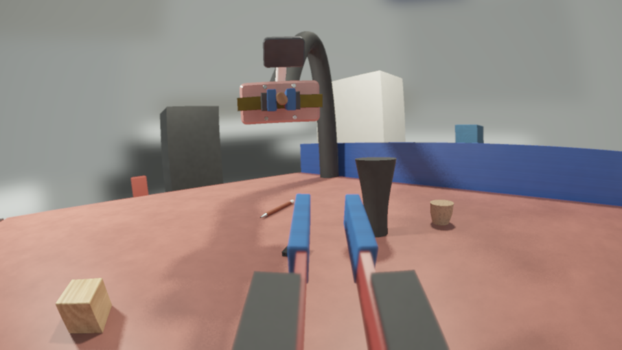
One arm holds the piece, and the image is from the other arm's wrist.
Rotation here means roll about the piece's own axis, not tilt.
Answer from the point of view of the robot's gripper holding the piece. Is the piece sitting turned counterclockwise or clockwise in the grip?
Clockwise
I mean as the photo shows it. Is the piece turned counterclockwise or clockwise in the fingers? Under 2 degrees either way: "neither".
Counterclockwise
